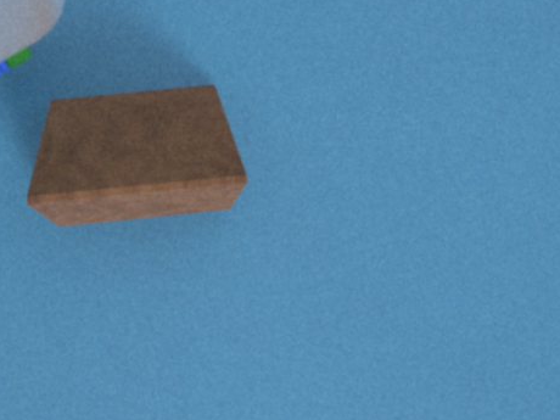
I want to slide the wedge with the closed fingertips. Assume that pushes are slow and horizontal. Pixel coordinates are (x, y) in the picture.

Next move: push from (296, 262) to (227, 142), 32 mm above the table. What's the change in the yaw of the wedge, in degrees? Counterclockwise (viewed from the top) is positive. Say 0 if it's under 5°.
29
